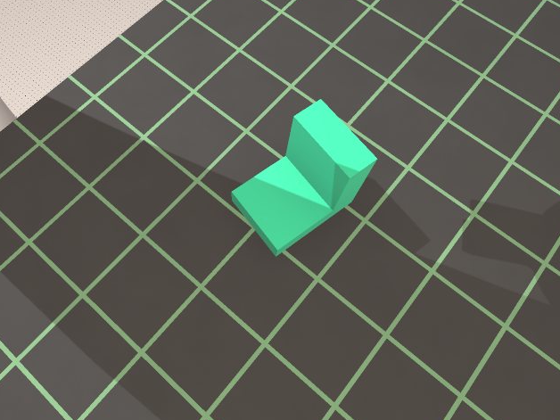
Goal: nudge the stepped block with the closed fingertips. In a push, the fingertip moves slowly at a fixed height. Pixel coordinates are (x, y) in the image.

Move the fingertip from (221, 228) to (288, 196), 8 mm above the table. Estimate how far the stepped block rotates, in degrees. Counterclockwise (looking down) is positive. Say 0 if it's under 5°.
0
